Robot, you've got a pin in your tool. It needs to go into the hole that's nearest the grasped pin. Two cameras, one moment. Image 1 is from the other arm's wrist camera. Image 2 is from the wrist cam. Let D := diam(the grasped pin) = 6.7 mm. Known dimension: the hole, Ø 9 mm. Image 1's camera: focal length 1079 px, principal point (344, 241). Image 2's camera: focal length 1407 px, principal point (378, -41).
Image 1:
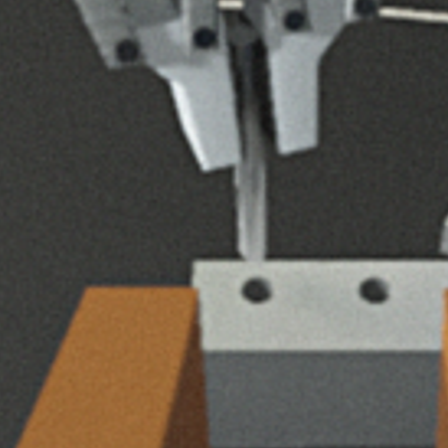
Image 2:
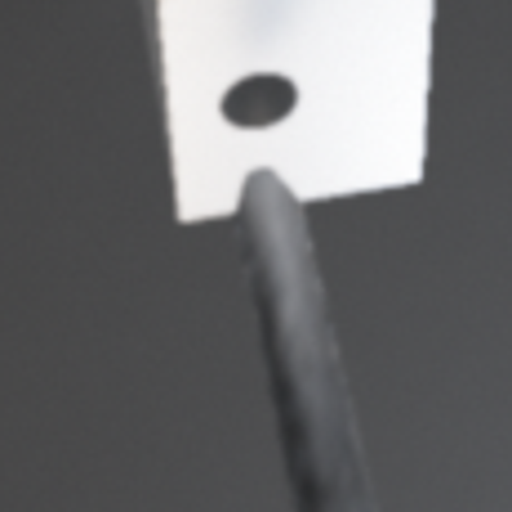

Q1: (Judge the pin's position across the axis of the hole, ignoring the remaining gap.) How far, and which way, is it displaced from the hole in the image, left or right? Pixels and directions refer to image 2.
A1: 1.9 mm left
